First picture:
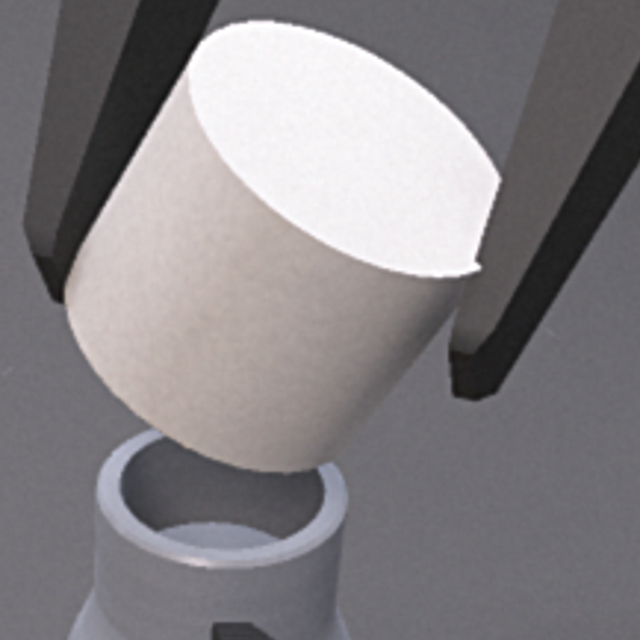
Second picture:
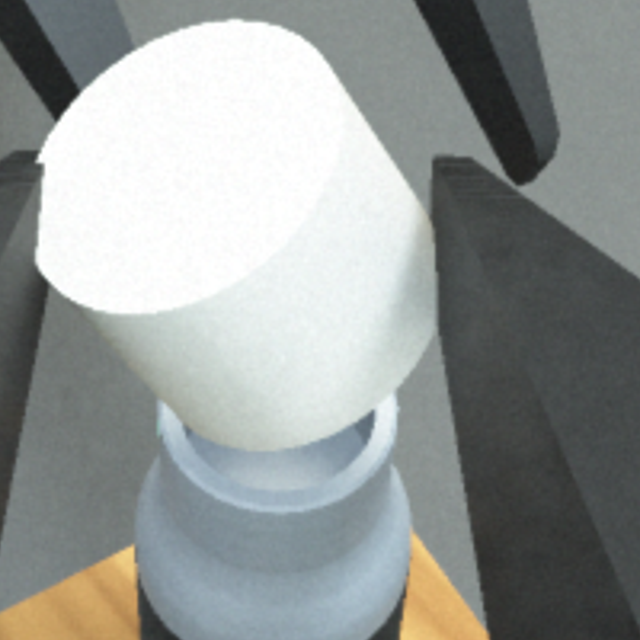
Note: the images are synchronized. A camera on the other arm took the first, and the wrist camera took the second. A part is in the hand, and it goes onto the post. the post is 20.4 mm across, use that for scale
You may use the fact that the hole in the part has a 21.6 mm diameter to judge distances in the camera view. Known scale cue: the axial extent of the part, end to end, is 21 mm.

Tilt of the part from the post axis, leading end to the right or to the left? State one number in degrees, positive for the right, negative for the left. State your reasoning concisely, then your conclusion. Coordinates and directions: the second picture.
Leading end at (296, 308)
20 mm back along its center line: (186, 169)
If it were straight, that would be at (304, 147)
The difference has a component of 117.2 px to the left
At about 13.63 px/mm, that's 117.2 / 13.63 = 8.6 mm
Its rear end leans asin(8.6 / 20) = 25° that way, so its leading end points to the right
=> 25

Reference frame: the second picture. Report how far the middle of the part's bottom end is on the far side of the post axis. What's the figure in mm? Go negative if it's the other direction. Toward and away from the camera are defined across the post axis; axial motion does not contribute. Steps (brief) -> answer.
The second picture: leading end at (296, 308), post at (278, 405)
The first picture: leading end at (214, 347), post at (221, 486)
Let g be the gap along the axis, d the offset away from the second picture's camera, and s the offset to the right in the second picture
s ≈ 1.1 mm
In the second picture it looks 7.8 mm out along the axis: 0.55 g + 0.84 d = 7.8
In the first picture it looks 10.7 mm out along the axis: 0.81 g - 0.55 d + 0.21 s = 10.7
Solving: g = 13.3 mm, d = 0.6 mm
=> 0.6

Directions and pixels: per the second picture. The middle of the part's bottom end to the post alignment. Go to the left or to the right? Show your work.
Leading end at (296, 308), post at (278, 405)
Gap along the axis ≈ 13.4 mm
Pushed straight on, it lands at (291, 400)
Its miss has a component of 13.5 px to the right
Scale that way ≈ 11.74 px/mm
Offset = 13.5 / 11.74 = 1.1 mm
=> left

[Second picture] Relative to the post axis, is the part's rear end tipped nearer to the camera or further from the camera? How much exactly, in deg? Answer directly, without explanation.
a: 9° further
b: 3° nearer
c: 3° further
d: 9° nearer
b

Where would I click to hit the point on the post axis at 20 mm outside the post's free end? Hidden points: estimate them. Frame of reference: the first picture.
(236, 273)

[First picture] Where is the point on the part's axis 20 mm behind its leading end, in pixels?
(345, 155)

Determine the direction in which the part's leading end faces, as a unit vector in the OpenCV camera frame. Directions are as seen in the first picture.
[-0.39, 0.60, 0.70]

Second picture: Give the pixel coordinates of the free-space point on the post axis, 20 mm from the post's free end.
(283, 263)

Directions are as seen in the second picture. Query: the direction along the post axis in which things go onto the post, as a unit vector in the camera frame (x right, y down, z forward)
[0.00, 0.65, 0.76]

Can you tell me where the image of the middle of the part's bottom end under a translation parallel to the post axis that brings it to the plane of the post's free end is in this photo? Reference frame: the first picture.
(206, 486)
